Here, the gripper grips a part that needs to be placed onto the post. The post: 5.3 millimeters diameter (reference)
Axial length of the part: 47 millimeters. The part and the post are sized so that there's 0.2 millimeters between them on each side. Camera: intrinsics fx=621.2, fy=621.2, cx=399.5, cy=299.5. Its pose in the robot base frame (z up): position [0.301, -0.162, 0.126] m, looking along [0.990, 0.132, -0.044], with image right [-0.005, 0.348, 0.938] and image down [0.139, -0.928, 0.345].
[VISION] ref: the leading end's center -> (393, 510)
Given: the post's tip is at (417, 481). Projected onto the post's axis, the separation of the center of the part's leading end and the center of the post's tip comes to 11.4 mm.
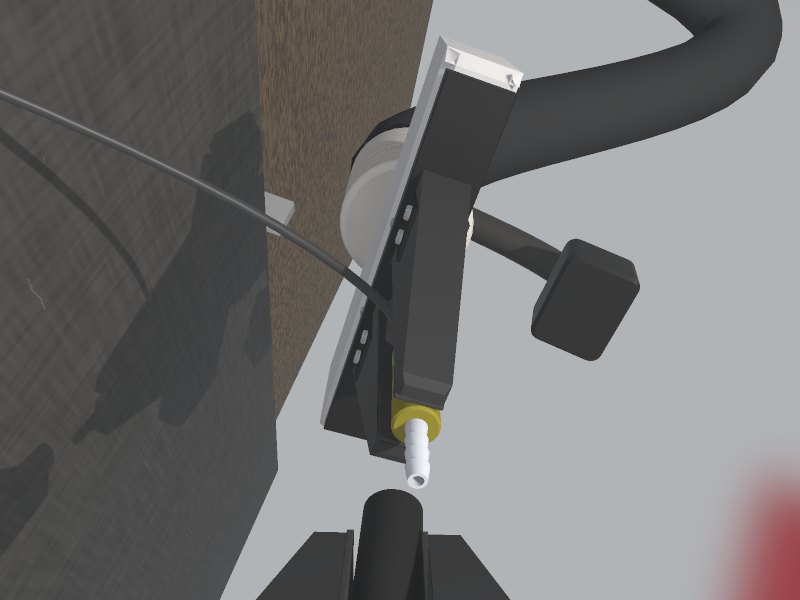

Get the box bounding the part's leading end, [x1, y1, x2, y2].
[363, 487, 423, 532]

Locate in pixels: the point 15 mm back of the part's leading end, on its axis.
(387, 580)

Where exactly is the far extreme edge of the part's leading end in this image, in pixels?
(393, 532)

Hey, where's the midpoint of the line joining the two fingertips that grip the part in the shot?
(386, 559)

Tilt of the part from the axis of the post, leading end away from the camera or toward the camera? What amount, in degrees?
away, 1°

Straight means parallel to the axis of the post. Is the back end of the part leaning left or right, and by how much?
Left, 3°

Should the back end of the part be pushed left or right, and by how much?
Right, 3°

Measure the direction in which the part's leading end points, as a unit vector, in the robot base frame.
[0.83, 0.55, -0.15]

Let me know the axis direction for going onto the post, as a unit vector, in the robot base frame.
[0.82, 0.54, -0.19]

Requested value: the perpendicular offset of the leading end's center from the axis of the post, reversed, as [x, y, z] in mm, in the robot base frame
[2.1, -1.2, 5.5]

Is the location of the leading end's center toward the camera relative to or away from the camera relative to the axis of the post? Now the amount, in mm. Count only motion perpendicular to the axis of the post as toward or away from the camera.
toward, 3.8 mm

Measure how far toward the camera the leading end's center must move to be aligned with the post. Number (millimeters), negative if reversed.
-3.8
